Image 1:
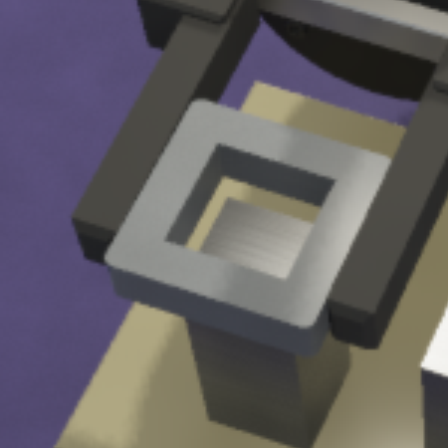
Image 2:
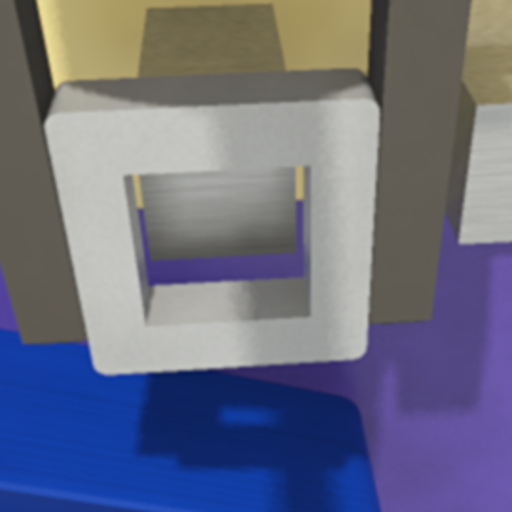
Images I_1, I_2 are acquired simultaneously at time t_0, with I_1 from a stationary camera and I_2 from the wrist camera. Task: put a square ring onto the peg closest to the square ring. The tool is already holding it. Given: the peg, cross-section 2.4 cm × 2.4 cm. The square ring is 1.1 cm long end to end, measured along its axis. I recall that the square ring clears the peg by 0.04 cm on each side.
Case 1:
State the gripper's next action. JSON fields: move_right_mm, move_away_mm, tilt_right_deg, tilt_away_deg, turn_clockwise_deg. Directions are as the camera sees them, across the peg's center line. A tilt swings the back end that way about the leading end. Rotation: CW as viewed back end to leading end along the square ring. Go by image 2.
{"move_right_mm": -0.3, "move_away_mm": -0.3, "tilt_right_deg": 0, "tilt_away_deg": 0, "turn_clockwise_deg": 0}
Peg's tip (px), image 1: (258, 259)
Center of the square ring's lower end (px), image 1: (256, 242)
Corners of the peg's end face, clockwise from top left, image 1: (227, 196), (337, 231), (290, 325), (177, 288)
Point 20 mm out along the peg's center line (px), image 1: (248, 198)
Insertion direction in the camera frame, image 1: [-0.04, 0.47, 0.88]
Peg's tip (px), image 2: (218, 191)
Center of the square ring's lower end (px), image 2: (221, 212)
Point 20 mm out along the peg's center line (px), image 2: (221, 260)
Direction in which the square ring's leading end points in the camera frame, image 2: [-0.08, -0.65, 0.75]
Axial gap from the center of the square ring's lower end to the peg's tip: 6.3 mm
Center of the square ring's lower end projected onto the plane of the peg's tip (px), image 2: (220, 192)
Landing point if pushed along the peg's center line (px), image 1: (259, 261)

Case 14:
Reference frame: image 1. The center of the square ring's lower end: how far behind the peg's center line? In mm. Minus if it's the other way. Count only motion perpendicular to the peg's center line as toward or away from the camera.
-0.4
